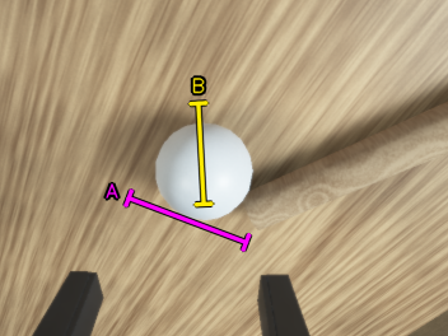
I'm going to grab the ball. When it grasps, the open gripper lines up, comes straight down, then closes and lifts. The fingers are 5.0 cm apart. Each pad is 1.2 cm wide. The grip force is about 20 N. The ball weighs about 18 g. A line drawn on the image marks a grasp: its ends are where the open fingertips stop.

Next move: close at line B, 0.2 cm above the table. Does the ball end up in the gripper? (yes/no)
yes
